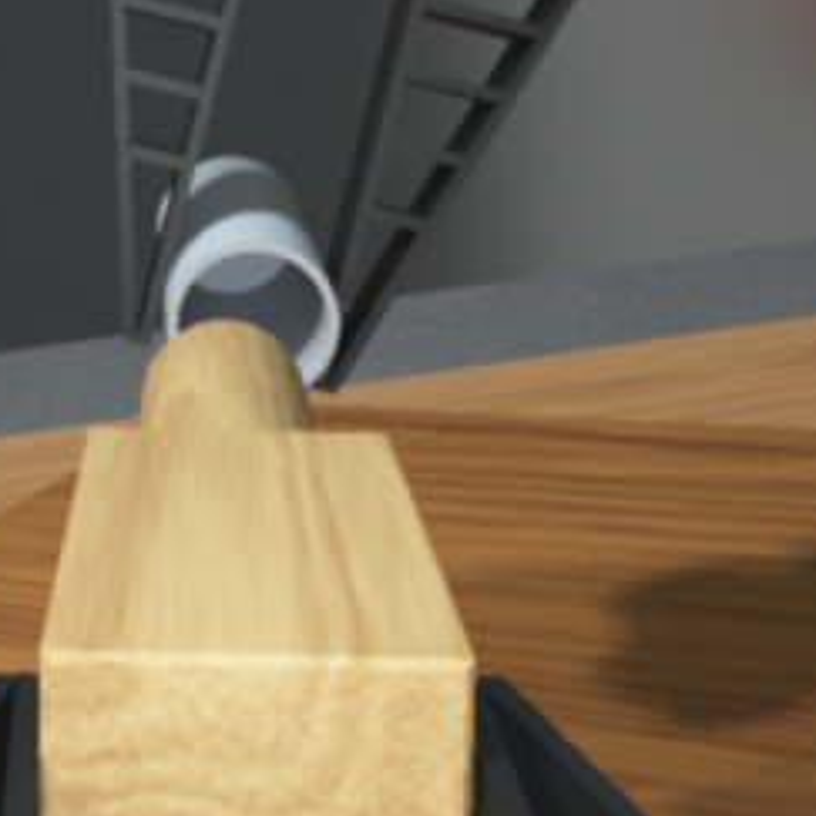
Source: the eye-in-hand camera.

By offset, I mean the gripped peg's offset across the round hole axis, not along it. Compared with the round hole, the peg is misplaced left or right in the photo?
Left
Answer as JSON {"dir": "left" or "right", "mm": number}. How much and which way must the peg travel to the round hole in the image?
{"dir": "right", "mm": 5.1}
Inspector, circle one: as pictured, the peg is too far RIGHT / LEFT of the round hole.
Left
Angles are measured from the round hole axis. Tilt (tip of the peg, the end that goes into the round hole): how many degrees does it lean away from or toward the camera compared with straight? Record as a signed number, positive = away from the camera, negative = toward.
7°
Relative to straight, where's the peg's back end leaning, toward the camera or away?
It's leaning toward the camera.
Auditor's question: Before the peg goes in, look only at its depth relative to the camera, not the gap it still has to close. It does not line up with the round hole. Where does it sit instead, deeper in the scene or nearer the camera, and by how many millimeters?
Deeper in the scene, 1.4 mm
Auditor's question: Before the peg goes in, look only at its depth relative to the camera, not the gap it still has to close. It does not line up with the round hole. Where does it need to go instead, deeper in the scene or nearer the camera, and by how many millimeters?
Nearer the camera, 1.4 mm
